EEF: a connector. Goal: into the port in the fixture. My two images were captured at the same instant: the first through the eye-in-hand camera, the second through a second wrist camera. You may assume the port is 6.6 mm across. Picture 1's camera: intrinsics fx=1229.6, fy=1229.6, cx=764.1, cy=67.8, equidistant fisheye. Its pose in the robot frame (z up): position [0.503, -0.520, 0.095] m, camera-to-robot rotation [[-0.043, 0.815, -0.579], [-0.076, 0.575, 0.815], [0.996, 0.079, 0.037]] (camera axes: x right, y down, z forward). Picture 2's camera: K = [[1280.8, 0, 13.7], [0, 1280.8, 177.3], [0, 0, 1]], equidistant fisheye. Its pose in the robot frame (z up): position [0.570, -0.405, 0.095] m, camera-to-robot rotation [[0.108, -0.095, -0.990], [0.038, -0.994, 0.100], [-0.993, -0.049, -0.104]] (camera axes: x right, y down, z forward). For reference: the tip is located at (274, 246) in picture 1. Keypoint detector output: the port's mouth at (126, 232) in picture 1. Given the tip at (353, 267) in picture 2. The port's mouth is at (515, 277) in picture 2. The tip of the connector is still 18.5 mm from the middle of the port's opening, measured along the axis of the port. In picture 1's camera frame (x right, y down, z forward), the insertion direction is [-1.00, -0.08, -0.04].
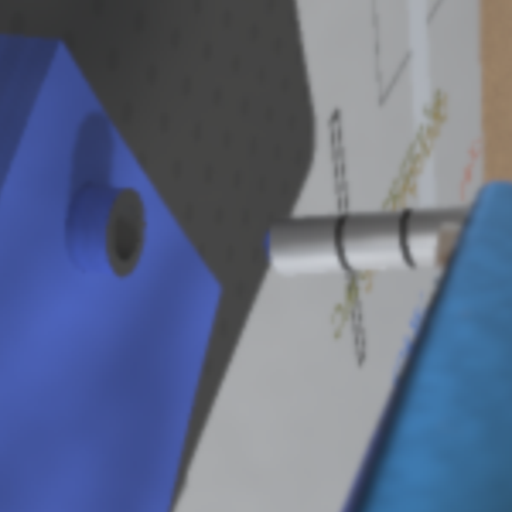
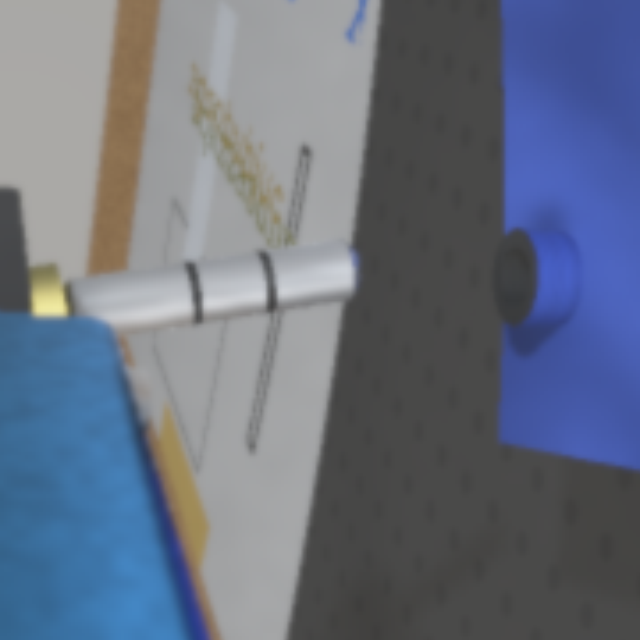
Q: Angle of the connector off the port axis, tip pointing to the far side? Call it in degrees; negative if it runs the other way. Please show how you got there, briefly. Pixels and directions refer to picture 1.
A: If it were straight, the connector would be seen about 70° from end-on
It's seen about 63° from end-on
Its rear end leans 70 - 63 = 7° to the near side, so its tip points to the far side
Final answer: 7
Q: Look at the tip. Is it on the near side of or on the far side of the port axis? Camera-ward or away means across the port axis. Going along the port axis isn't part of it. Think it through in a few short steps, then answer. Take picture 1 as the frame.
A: Picture 1: tip at (274, 246), port at (126, 232)
Picture 2: tip at (353, 267), port at (515, 277)
Let g be the gap along the axis, d the offset away from picture 1's camera, and s the offset downward in picture 1
s ≈ -0.6 mm
In picture 1 it looks 16.9 mm out along the axis: 0.89 g + 0.45 d = 16.9
In picture 2 it looks -0.5 mm across the axis (down is positive): -0.89 d - 0.45 s = -0.5
Solving: g = 18.6 mm, d = 0.9 mm
Final answer: Far side
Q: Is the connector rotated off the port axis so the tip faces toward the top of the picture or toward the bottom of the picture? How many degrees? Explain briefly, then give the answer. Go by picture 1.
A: Tip at (274, 246)
10 mm back along its center line: (354, 241)
If it were straight, that would be at (358, 256)
The difference has a component of 14.2 px toward the top of the picture
At about 9.11 px/mm, that's 14.2 / 9.11 = 1.6 mm
Its rear end leans asin(1.6 / 10) = 9° that way, so its tip points toward the bottom of the picture
Final answer: Down, 9°
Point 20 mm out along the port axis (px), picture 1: (283, 252)
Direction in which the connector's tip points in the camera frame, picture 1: [-0.99, 0.10, 0.06]
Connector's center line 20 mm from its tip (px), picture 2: (162, 297)
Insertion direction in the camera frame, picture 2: [0.99, 0.05, 0.10]
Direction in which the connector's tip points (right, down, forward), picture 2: [0.99, -0.14, 0.03]
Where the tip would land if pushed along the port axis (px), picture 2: (511, 272)
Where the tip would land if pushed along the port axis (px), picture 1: (129, 227)
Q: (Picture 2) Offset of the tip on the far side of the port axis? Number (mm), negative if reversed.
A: 0.9
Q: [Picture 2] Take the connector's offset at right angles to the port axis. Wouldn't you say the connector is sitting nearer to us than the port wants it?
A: No
